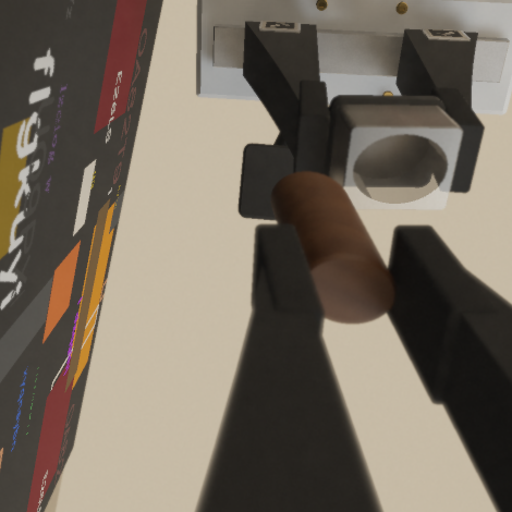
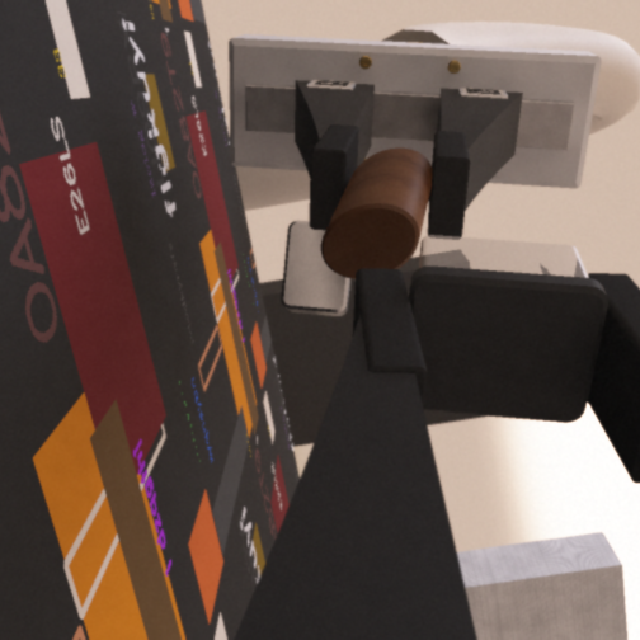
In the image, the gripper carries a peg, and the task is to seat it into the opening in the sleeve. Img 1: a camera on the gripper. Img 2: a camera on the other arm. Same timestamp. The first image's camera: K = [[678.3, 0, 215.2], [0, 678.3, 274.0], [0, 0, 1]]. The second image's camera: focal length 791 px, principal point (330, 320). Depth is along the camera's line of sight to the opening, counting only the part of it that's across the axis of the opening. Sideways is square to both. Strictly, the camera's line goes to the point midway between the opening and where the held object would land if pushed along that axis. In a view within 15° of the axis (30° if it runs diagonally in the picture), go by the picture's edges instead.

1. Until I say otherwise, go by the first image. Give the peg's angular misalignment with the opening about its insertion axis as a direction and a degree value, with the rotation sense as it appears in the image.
clockwise 30 deg

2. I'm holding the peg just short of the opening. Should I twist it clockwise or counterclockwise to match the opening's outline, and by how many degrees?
Counterclockwise, 30 degrees.

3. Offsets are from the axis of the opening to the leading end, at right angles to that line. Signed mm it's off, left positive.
24.5 mm

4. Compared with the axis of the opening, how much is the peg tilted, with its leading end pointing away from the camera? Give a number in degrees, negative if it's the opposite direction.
-5

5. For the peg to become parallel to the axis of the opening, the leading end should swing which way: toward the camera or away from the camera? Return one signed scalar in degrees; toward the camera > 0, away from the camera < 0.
-5

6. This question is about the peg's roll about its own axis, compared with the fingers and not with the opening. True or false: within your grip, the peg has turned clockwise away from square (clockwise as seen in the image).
True
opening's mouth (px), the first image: (400, 169)
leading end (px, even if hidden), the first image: (310, 203)
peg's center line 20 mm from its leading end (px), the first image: (328, 244)
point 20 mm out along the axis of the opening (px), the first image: (421, 201)
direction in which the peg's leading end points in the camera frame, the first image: [-0.10, -0.57, 0.82]
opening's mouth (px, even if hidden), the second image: (492, 296)
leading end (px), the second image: (368, 244)
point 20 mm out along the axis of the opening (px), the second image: (486, 258)
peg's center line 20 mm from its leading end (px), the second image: (381, 209)
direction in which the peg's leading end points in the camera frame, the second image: [-0.19, 0.50, -0.85]
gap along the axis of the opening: 12.9 mm
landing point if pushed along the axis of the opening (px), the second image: (363, 267)
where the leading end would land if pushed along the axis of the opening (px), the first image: (303, 182)

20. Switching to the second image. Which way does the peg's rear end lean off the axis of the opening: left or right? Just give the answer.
right

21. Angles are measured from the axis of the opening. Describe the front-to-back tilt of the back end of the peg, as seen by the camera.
Leaning toward the camera
